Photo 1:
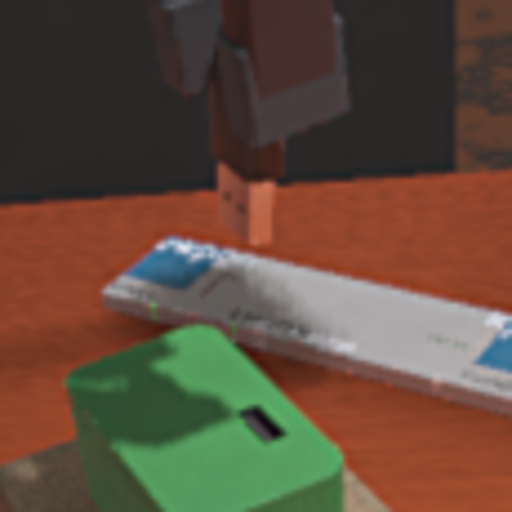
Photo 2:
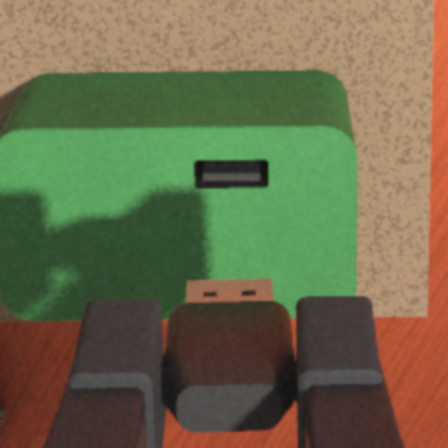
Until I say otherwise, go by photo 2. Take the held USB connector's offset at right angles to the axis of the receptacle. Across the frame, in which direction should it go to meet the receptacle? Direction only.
left
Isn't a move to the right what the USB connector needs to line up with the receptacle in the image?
No
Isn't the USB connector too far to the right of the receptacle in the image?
Yes
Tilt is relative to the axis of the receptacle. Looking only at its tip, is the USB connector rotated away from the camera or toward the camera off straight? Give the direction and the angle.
Away from the camera, 7°
